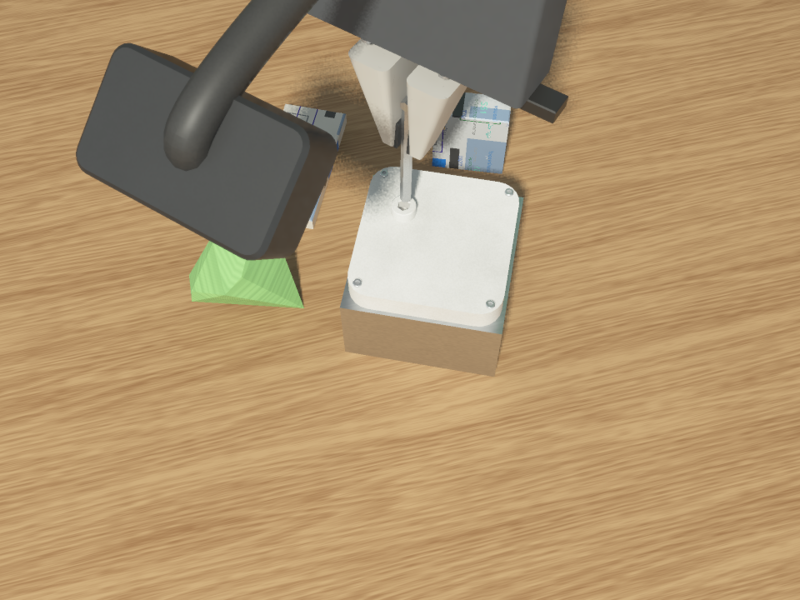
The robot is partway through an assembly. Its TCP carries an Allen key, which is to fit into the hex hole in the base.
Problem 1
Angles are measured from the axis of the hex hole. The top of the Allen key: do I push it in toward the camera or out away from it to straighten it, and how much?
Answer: In toward the camera, 3 degrees
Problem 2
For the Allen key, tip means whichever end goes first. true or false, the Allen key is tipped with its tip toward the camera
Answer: true
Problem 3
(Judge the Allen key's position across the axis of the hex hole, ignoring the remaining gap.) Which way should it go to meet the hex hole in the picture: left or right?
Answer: Left
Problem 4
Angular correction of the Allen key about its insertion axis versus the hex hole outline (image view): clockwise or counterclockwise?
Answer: counterclockwise
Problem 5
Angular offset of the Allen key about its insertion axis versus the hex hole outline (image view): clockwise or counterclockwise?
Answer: clockwise
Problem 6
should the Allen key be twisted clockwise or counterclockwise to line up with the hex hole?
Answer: counterclockwise
